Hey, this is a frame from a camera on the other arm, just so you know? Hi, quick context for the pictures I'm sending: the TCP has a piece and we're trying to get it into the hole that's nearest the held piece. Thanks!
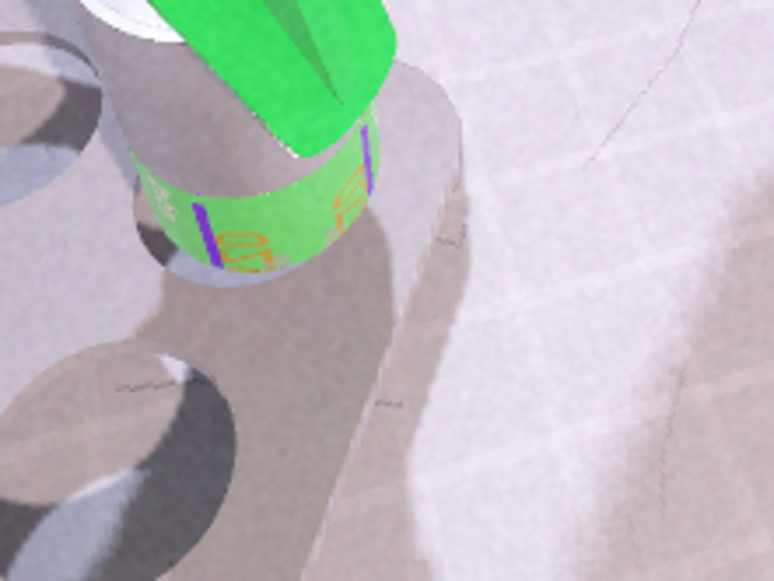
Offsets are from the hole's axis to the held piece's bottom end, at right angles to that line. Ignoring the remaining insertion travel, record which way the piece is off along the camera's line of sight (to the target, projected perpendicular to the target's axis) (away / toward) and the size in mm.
Toward, 10 mm
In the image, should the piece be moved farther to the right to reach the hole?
No
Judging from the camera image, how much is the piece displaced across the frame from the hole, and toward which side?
4 mm toward the right
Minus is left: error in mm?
4 mm
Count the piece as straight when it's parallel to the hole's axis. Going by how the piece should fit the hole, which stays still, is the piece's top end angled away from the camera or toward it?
The top end is angled 6.6 degrees toward the camera.
